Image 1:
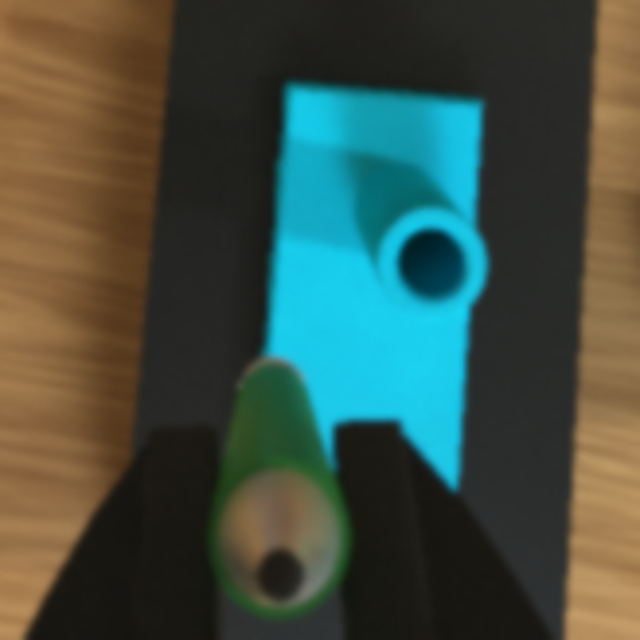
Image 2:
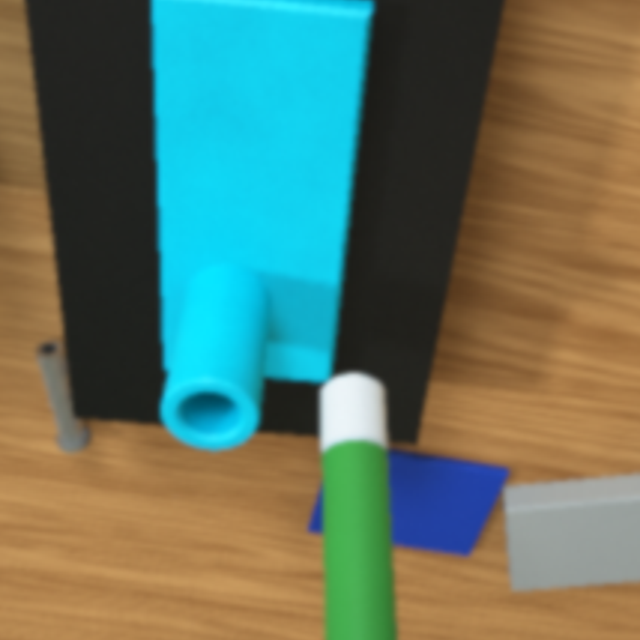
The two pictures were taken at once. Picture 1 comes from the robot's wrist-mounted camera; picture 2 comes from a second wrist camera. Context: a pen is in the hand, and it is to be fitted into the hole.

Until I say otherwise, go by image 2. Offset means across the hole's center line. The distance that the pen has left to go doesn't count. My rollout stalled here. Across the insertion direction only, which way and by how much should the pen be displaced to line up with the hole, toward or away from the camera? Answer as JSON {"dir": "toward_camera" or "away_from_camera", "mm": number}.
{"dir": "away_from_camera", "mm": 19.0}
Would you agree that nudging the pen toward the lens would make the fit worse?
Yes
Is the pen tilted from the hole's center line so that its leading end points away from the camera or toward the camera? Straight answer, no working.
Toward
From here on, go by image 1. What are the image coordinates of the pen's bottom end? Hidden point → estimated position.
(273, 394)
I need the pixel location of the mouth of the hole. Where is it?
(431, 263)
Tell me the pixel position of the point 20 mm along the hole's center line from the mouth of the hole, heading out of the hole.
(453, 301)
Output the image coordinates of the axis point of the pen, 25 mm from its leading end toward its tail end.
(274, 412)
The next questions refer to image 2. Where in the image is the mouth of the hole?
(210, 416)
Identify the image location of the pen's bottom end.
(352, 388)
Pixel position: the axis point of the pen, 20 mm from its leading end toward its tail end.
(356, 495)
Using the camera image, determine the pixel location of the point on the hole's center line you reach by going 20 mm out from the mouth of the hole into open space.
(196, 497)
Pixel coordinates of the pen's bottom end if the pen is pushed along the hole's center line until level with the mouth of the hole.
(353, 350)
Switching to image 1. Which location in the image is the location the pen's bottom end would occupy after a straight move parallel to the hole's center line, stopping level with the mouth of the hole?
(270, 371)
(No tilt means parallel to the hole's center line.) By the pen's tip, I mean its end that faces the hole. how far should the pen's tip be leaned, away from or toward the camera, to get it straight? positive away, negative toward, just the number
-14.6°
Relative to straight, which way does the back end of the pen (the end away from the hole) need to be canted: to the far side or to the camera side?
Far side
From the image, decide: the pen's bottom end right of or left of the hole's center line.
Left
